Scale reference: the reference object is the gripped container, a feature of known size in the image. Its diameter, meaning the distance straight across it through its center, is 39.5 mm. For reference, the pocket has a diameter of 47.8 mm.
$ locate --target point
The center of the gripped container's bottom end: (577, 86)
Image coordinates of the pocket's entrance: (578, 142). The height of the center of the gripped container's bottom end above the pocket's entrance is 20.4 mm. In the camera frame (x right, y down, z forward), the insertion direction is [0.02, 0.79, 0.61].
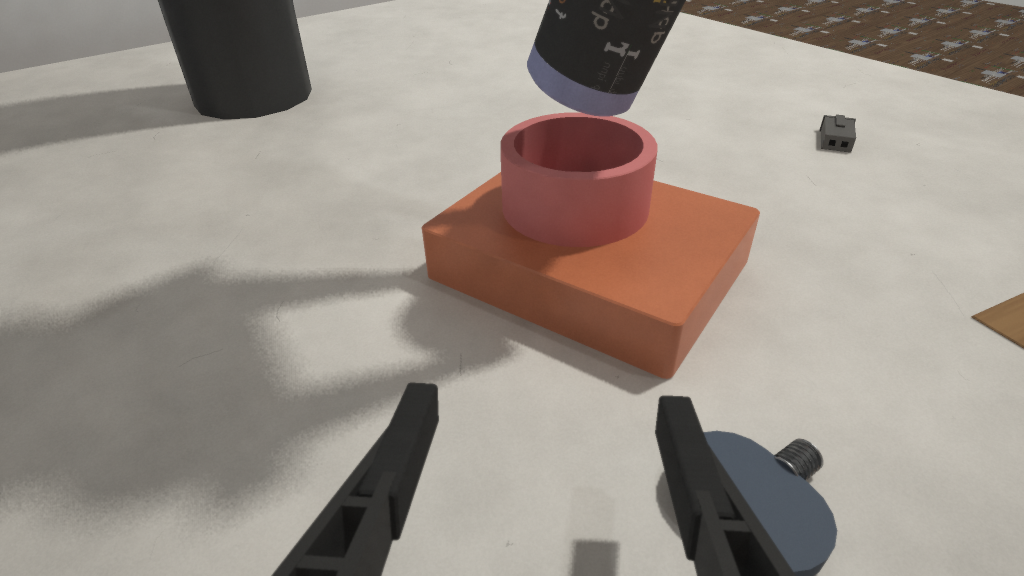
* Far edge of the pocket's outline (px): (579, 116)
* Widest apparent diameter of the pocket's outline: 130 px
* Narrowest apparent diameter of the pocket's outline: 55 px
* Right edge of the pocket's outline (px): (643, 143)
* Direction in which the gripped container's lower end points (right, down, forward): [-0.31, 0.66, 0.68]
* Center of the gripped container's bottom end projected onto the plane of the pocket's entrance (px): (575, 141)
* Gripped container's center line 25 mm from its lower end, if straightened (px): (581, 10)
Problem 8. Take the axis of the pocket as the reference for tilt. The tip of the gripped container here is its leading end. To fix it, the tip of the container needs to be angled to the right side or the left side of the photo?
It needs to be angled to the right side.
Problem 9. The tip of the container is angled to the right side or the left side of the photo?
It is angled to the left side.
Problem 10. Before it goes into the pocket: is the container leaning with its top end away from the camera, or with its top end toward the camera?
toward
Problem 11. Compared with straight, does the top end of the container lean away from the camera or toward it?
toward
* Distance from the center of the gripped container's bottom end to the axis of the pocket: 1 mm
